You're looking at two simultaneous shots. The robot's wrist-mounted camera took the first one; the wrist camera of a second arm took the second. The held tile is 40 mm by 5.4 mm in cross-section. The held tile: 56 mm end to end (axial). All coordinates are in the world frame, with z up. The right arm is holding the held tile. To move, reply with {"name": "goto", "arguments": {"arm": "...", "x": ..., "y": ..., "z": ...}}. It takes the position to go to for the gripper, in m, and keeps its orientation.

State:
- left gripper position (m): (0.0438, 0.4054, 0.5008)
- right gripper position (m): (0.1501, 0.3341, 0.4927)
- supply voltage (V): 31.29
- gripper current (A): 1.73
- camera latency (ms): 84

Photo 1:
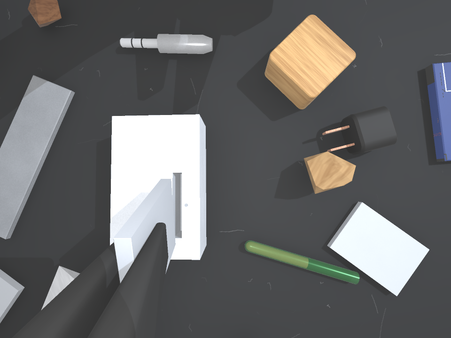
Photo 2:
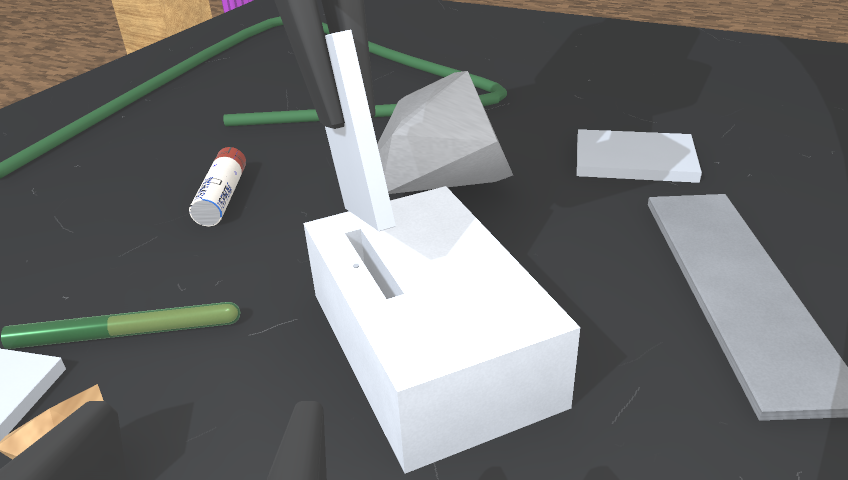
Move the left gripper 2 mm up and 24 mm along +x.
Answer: {"name": "goto", "arguments": {"arm": "left", "x": 0.0678, "y": 0.4054, "z": 0.5028}}

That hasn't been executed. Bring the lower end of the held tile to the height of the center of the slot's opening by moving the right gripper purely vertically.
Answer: {"name": "goto", "arguments": {"arm": "right", "x": 0.1501, "y": 0.3341, "z": 0.4772}}

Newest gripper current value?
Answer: 1.73 A
